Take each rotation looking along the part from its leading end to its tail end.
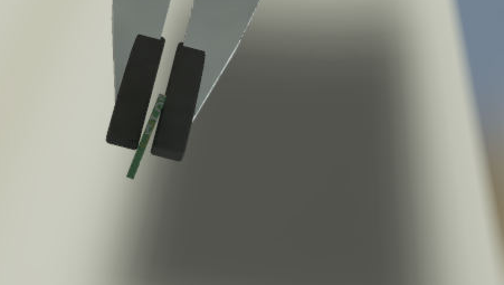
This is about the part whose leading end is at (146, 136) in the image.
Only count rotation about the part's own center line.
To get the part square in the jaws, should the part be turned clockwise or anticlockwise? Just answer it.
anticlockwise
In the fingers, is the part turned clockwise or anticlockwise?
clockwise
